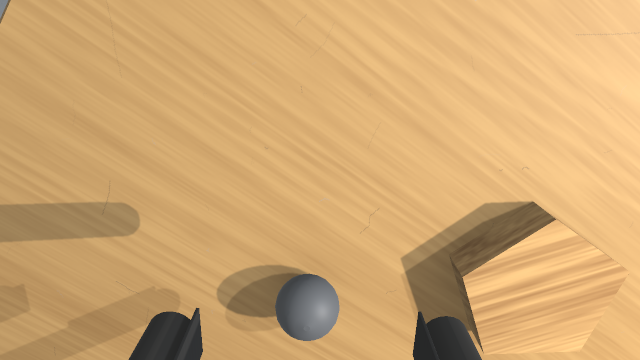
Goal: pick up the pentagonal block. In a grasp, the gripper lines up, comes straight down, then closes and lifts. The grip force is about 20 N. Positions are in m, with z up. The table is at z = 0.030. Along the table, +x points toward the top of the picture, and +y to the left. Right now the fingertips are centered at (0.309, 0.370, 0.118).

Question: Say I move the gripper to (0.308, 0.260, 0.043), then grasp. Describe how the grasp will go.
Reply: It slips out as the fingers close.

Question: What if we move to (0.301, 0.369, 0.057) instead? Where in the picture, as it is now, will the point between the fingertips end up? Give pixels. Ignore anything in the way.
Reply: (314, 250)

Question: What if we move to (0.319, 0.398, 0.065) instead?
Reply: (240, 219)
